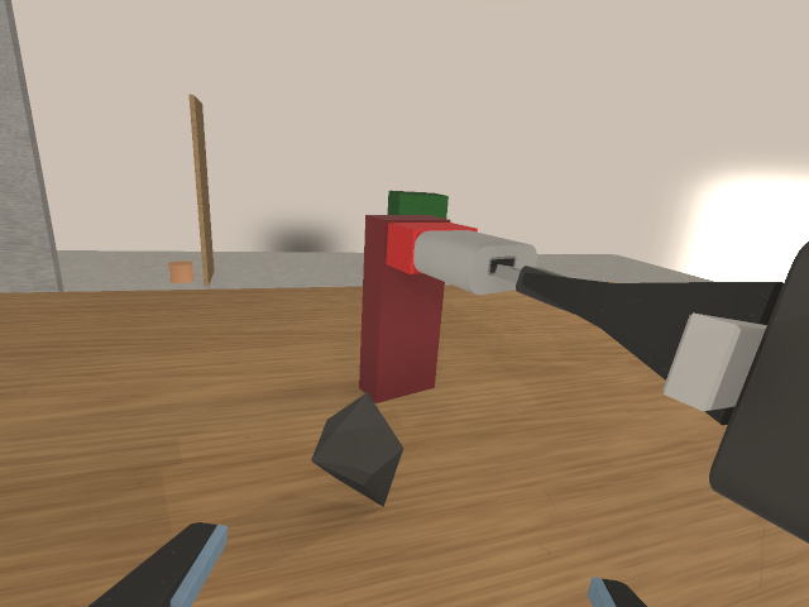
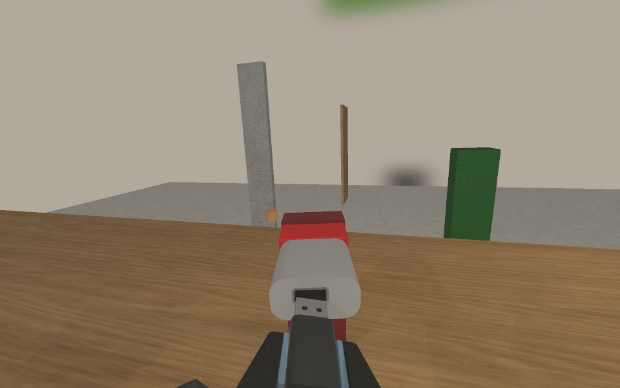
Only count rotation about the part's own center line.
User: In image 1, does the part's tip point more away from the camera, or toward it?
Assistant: Away

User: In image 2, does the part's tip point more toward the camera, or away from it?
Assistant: Away
